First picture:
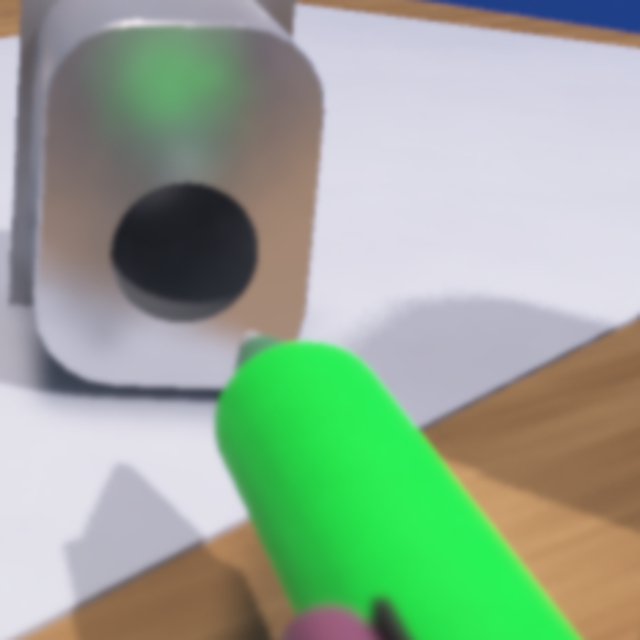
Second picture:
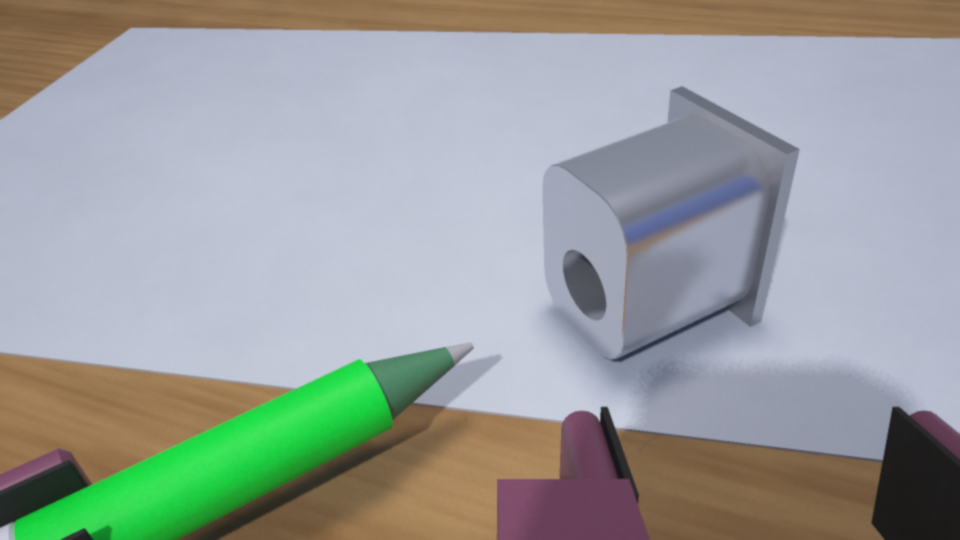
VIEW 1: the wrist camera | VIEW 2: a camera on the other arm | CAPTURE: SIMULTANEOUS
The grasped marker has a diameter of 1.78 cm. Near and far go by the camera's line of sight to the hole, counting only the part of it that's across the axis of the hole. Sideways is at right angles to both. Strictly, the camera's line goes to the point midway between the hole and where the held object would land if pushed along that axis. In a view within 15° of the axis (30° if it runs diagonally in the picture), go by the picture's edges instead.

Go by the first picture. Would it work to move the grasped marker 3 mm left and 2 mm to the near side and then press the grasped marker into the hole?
No. Swing the grasped marker's back end 3° left, pivoting on its leading end. Then make that move, and guide it straight in.
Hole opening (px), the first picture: (184, 253)
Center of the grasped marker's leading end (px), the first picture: (248, 338)
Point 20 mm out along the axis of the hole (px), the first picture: (201, 297)
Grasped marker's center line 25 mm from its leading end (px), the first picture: (296, 416)
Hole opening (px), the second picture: (583, 285)
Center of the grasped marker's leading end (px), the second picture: (471, 345)
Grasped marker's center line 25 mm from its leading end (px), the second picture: (381, 390)
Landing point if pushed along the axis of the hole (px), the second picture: (592, 293)
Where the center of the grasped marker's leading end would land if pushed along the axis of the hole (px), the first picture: (212, 254)

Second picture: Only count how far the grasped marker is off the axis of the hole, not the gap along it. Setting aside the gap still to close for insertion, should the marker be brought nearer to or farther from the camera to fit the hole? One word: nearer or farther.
farther

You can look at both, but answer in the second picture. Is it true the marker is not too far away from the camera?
Yes
